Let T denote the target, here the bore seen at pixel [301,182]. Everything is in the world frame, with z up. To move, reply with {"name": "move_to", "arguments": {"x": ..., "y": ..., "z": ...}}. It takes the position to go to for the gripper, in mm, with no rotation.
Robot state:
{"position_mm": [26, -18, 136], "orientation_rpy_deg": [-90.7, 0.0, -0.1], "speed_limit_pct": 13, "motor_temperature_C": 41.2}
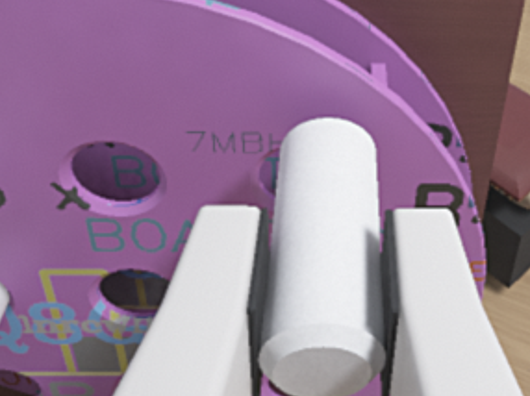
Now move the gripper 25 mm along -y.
{"name": "move_to", "arguments": {"x": 26, "y": -43, "z": 136}}
